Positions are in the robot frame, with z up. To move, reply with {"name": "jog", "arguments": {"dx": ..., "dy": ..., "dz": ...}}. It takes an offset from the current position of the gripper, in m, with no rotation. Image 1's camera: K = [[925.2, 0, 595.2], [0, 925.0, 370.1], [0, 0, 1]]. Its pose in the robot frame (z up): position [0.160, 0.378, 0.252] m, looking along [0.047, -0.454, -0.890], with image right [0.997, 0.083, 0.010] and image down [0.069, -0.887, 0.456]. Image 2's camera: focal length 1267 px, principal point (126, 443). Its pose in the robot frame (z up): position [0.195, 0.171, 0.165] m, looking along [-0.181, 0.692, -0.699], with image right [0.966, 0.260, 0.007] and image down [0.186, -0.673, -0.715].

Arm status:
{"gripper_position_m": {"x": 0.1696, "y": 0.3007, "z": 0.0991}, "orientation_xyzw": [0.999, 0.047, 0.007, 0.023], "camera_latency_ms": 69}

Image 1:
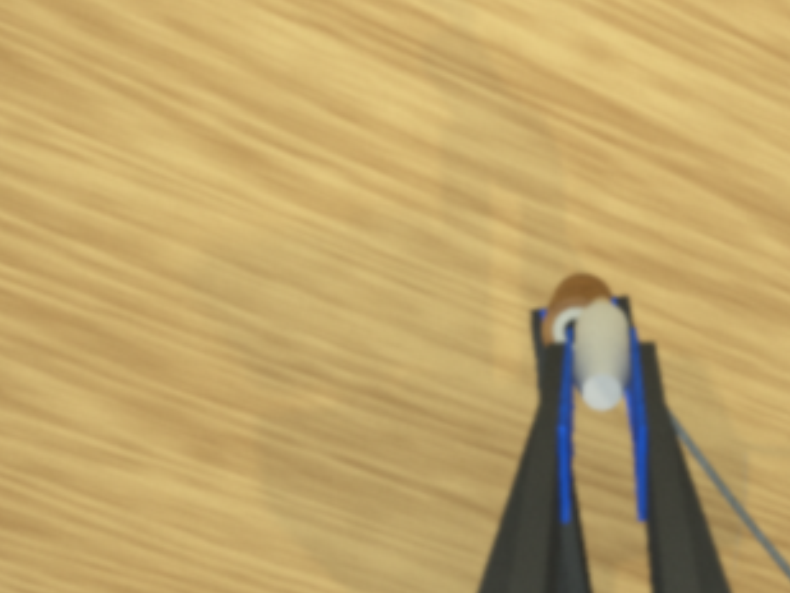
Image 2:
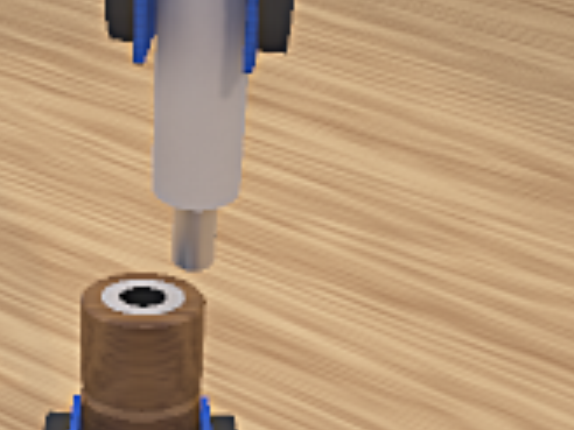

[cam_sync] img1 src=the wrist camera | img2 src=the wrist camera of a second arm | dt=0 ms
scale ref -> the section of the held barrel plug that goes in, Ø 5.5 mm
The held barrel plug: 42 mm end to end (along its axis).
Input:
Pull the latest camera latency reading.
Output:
69 ms
